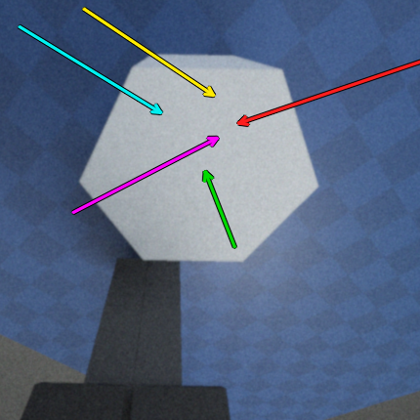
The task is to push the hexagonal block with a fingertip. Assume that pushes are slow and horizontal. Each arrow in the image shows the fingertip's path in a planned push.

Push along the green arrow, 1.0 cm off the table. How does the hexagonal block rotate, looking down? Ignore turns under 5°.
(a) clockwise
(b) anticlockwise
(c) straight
c
